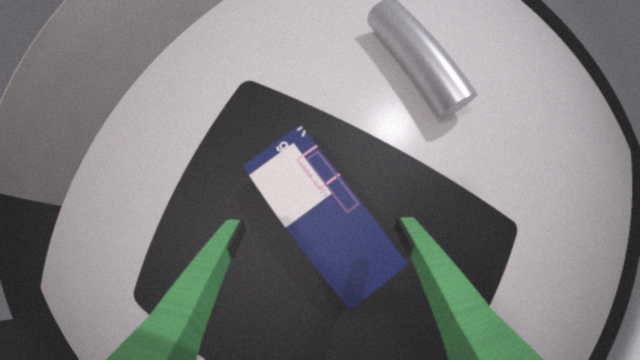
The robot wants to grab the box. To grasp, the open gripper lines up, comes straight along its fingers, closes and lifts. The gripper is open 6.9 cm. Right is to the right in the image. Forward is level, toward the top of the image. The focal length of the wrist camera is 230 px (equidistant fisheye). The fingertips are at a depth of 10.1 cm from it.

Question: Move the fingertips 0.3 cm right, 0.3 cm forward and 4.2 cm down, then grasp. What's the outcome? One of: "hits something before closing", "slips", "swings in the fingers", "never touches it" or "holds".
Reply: hits something before closing
